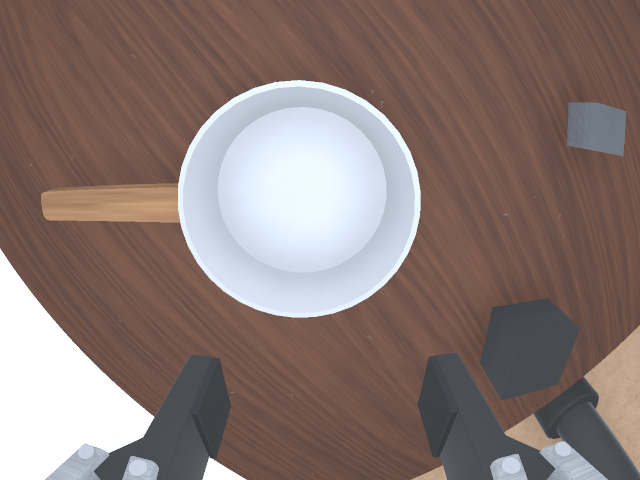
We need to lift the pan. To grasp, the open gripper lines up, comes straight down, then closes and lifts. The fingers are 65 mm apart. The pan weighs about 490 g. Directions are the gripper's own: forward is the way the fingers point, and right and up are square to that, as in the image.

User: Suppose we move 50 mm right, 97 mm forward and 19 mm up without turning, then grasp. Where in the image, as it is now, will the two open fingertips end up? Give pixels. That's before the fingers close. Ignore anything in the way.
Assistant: [353, 234] and [461, 233]

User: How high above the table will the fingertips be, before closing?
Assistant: 49 mm

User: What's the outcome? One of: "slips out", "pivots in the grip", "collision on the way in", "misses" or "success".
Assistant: misses

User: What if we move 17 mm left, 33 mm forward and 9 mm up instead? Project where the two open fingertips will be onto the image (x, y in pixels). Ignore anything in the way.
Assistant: [203, 309] and [363, 310]

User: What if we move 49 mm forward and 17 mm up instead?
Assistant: [248, 275] and [399, 273]
